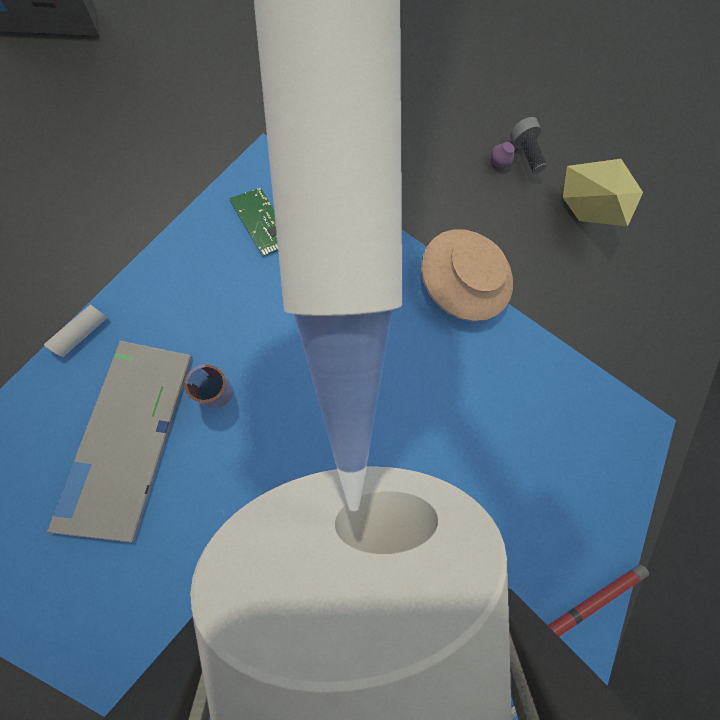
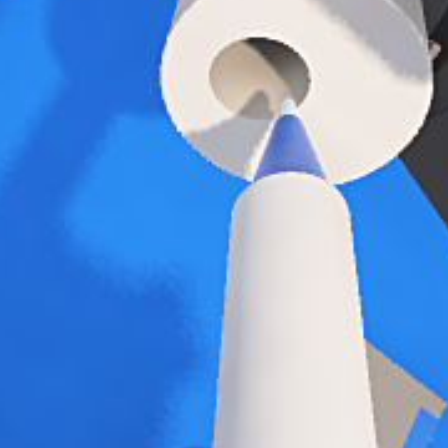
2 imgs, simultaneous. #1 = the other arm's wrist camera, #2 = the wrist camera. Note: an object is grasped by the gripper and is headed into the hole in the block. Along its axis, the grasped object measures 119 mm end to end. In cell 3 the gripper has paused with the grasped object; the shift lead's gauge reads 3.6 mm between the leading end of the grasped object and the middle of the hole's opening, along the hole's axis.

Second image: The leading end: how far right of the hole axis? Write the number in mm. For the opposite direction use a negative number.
+5
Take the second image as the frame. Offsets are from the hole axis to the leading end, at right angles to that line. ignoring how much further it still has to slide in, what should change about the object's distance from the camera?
make it closer
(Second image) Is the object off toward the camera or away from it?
away
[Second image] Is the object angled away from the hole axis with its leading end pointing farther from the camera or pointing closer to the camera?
farther
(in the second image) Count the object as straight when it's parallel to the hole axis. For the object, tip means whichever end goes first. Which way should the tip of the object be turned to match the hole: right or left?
Right
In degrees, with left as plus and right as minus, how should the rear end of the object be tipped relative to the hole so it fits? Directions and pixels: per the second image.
+2°
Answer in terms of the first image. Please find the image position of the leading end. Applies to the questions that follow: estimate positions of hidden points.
(353, 507)
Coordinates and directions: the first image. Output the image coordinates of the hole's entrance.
(385, 518)
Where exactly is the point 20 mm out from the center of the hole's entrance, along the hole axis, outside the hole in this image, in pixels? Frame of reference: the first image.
(376, 409)
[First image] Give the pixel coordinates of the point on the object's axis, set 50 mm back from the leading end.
(337, 188)
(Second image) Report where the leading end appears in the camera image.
(288, 102)
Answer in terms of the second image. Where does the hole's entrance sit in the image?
(259, 80)
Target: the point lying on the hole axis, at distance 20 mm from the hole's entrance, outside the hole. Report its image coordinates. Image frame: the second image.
(251, 152)
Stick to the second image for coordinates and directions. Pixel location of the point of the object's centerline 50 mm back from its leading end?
(291, 297)
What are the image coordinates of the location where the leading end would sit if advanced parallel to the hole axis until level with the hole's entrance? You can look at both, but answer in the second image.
(289, 90)
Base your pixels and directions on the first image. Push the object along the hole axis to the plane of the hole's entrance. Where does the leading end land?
(355, 526)
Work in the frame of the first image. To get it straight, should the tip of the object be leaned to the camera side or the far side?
Lean it 7° to the camera side.
